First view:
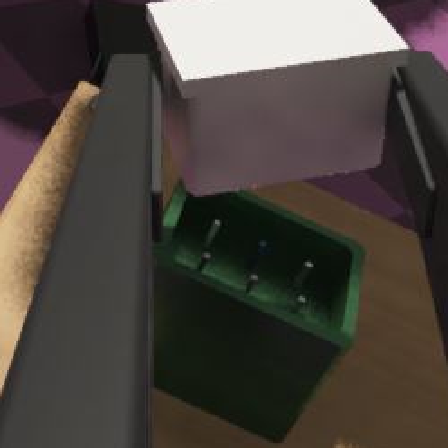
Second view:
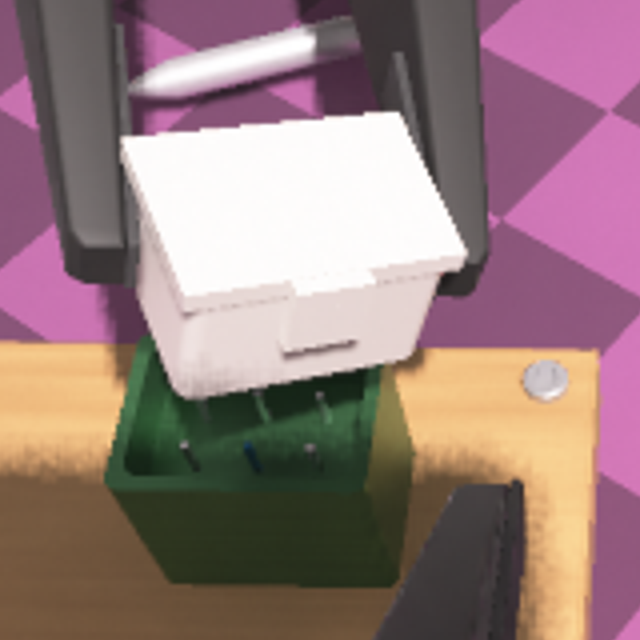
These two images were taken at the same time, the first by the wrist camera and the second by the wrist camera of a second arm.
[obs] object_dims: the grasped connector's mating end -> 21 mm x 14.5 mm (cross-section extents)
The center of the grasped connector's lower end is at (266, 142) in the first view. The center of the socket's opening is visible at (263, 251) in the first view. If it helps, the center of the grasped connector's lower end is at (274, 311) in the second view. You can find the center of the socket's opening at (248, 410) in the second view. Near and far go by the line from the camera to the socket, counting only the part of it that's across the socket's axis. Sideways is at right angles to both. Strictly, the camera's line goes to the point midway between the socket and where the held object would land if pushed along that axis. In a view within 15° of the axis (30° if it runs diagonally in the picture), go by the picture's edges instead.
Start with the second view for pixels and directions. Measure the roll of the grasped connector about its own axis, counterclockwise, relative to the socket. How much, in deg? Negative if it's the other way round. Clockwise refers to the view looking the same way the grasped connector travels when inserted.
28
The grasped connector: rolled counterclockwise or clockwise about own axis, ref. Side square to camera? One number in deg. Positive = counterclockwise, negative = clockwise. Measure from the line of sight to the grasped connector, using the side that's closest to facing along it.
29
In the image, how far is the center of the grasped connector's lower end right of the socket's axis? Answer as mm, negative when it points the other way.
5.4
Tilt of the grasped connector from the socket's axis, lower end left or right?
Left
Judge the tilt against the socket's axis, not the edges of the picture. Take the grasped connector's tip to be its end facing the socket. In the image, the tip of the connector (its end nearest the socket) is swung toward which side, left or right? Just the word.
left
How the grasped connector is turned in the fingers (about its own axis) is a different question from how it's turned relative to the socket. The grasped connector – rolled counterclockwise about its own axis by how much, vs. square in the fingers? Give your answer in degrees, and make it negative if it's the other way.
13
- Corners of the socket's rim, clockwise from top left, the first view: (194, 175), (354, 248), (341, 336), (164, 255)
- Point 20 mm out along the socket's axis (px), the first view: (338, 127)
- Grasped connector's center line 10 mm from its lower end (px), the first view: (270, 64)
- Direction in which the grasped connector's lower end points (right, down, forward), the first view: [0.01, 0.83, 0.55]
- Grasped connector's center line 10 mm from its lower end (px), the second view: (290, 236)
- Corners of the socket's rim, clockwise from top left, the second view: (151, 345), (370, 348), (350, 479), (119, 475)
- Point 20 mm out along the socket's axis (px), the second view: (187, 272)
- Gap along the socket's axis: 14.6 mm
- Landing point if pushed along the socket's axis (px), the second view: (310, 408)
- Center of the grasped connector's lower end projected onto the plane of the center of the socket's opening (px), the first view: (217, 232)
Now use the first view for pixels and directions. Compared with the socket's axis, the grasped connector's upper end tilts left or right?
Left
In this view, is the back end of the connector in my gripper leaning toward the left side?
Yes
